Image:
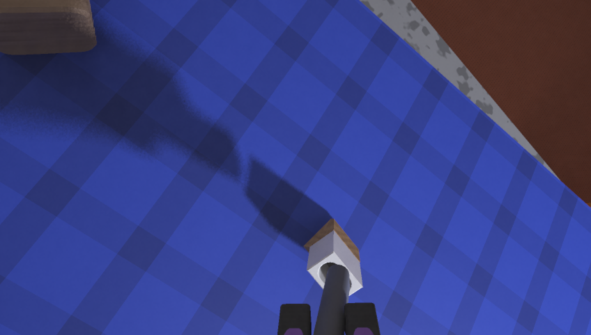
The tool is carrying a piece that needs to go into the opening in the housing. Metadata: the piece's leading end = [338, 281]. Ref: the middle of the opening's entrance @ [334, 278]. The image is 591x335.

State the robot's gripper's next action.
Tilt the piece's tail end 5.7° to the right and 3.0° nearer to the camera, pivoting on its tip. Twist it 35.9° anticlockwise, as seen from its tail end. Move the piece 1.4 mm to the left and 4.4 mm further from the camera. Then guide it straight in.
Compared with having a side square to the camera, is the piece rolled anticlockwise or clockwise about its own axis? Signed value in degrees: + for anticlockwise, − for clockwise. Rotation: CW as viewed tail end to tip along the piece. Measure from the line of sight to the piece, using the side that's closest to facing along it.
9.9
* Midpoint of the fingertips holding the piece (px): [327, 316]
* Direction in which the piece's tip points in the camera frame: [0.19, -0.28, 0.94]
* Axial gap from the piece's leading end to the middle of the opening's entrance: 9.7 mm
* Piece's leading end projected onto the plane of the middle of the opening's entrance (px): [338, 268]
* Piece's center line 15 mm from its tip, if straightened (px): [338, 304]
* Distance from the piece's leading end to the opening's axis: 4.6 mm
